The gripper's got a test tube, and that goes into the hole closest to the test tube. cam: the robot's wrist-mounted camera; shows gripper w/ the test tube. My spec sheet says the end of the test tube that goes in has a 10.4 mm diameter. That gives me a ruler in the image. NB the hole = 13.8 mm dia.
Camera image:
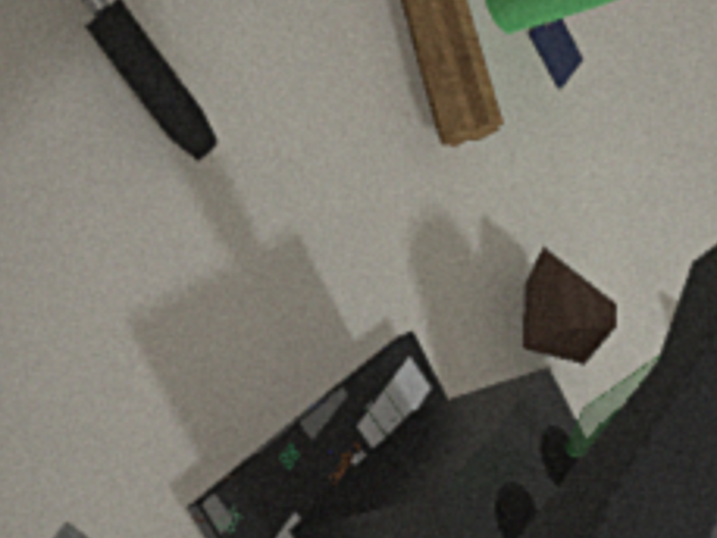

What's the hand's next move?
Swing the test tube's back end 14° toward the bottom of the picture and 10° to the far side, pivoting on its tip. Move the test tube 3.3 mm to the far side. Then guide it straight in.
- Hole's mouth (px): [560, 458]
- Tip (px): [570, 450]
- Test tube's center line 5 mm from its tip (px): [586, 438]
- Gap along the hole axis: 4.6 mm
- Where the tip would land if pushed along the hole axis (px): [550, 455]
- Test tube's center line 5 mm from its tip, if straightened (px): [591, 443]
